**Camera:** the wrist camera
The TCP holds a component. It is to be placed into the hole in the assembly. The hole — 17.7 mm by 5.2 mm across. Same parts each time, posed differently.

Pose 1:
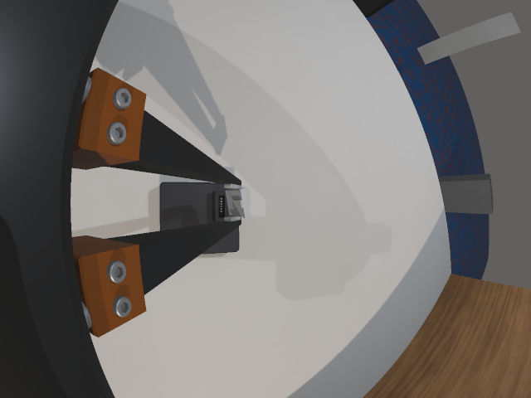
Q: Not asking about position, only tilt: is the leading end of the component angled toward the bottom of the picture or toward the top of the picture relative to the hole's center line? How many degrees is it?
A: 1° up
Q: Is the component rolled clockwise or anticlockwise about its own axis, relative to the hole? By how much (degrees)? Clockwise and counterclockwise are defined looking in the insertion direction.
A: 13° anticlockwise
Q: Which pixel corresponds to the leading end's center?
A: x=229, y=202
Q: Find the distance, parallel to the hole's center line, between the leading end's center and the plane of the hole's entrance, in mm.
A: Can't tell exactly from nearly end-on: roughly 15 to 34 mm. A side view would help.

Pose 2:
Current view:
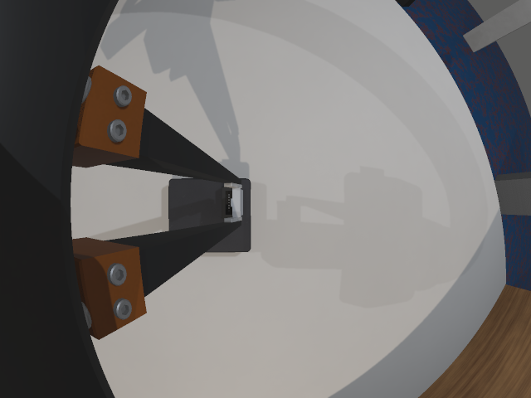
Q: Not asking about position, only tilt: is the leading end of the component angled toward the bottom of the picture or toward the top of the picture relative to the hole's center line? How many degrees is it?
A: 0°
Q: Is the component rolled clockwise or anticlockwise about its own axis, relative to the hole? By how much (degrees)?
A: 1° anticlockwise
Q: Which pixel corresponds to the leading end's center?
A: x=239, y=202
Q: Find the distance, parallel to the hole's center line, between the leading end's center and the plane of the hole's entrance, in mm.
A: Can't tell exactly from nearly end-on: roughly 4 to 21 mm. A side view would help.

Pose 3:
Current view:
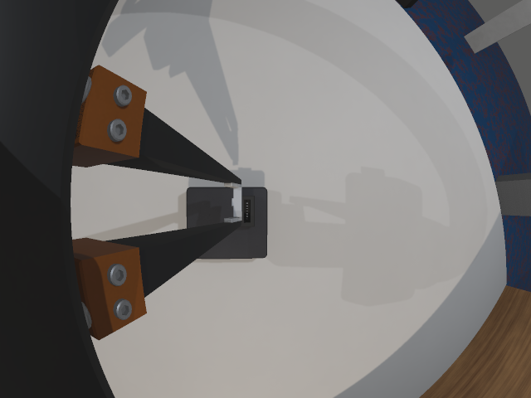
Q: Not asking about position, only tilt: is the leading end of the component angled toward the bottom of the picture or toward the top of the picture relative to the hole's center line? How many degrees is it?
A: 9° down
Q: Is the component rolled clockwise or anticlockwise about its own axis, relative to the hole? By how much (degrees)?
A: 0°
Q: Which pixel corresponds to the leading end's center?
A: x=238, y=205
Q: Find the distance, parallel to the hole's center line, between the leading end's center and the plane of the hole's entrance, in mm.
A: Can't tell exactly from nearly end-on: roughly 8 to 26 mm. A side view would help.
